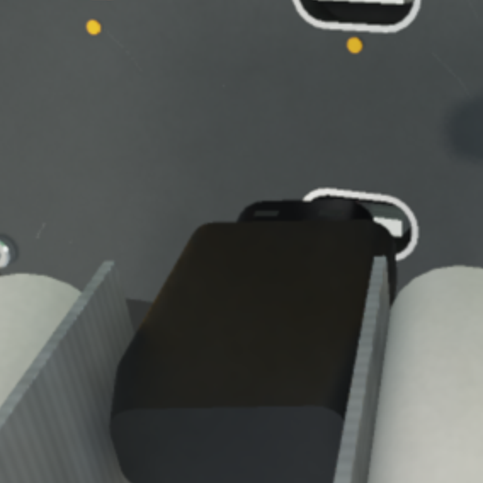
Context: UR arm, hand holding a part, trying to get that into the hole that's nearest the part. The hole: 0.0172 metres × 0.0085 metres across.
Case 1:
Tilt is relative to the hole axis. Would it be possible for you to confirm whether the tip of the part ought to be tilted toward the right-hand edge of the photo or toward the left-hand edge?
It ought to be tilted toward the right-hand edge.
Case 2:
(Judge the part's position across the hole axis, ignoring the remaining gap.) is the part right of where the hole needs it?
yes
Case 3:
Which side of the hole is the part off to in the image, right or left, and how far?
Right, 2.9 mm
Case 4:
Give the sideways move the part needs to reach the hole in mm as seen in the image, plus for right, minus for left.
-2.9 mm
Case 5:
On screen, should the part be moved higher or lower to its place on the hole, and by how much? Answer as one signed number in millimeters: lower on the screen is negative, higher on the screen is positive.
-7.2 mm
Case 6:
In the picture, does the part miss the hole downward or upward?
It misses upward in the picture.
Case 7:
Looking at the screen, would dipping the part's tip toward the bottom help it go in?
Yes
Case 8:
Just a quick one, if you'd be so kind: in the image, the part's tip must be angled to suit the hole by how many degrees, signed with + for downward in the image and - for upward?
+12.0°
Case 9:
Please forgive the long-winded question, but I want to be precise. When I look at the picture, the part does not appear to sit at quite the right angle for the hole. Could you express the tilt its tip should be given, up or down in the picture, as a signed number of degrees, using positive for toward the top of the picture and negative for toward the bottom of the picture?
-12.0°
